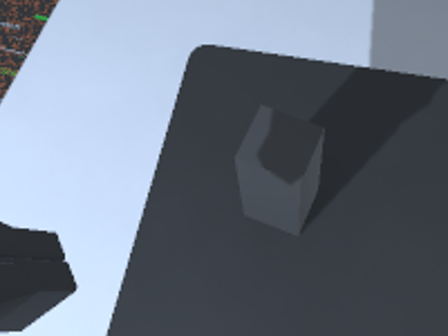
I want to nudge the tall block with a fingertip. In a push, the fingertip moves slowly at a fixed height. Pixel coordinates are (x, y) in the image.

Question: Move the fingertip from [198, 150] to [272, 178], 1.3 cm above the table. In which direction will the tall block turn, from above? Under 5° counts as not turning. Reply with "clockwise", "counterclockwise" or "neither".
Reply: clockwise
